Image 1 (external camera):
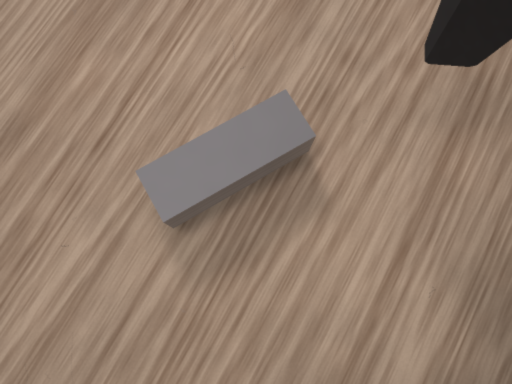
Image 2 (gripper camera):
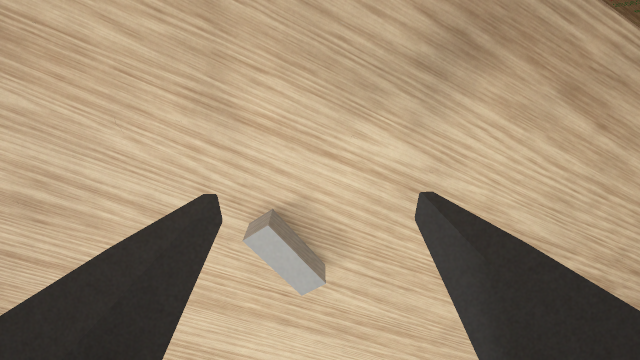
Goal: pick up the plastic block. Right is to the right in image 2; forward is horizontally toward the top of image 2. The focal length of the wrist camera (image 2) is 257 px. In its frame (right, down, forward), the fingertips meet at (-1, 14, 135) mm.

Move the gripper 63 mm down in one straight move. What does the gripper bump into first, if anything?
The table
